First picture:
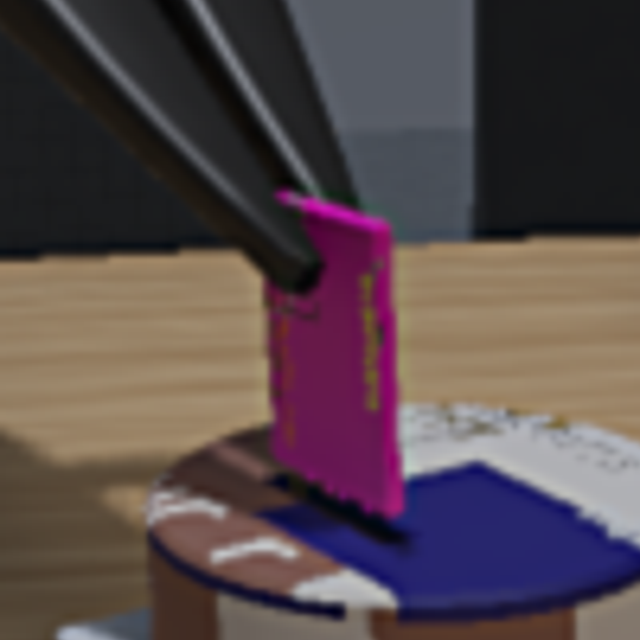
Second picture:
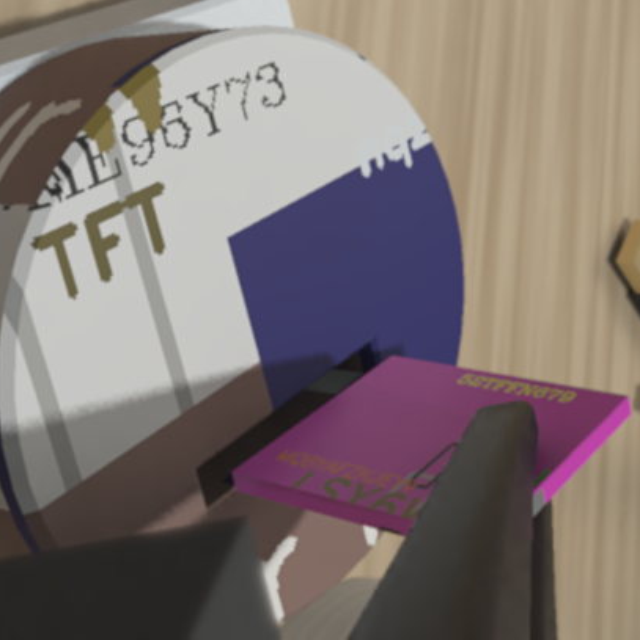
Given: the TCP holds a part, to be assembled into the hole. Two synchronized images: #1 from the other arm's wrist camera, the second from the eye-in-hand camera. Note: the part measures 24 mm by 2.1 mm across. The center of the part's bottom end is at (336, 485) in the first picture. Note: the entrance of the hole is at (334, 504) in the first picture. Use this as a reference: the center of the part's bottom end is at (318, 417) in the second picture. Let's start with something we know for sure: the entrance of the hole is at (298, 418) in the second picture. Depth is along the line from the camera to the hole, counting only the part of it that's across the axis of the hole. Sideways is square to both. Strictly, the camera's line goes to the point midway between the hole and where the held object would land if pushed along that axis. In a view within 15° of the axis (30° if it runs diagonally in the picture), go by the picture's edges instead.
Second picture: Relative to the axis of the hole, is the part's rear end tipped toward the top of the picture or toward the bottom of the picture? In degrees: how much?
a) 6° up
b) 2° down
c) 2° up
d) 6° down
b
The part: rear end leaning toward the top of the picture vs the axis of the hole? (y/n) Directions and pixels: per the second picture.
No
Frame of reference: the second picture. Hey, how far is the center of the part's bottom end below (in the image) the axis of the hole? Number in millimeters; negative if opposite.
-0.4
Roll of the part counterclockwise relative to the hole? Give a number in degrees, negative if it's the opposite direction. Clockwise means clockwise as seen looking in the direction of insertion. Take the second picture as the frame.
-1
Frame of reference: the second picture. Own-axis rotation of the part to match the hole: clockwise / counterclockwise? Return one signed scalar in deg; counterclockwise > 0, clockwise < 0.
1
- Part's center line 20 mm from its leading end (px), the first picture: (327, 313)
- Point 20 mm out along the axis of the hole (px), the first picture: (331, 333)
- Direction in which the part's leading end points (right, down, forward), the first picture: [0.03, 0.93, 0.36]
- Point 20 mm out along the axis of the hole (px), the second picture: (444, 441)
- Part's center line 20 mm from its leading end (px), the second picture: (465, 449)
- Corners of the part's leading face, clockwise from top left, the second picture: (230, 471), (390, 355), (394, 371), (235, 490)
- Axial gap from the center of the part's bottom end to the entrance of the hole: 2.4 mm
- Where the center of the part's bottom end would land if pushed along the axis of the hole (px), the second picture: (302, 415)
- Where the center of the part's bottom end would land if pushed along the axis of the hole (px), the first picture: (337, 505)
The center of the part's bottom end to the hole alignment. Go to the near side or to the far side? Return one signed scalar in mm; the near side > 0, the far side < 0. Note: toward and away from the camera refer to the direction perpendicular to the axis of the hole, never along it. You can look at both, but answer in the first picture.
-0.5
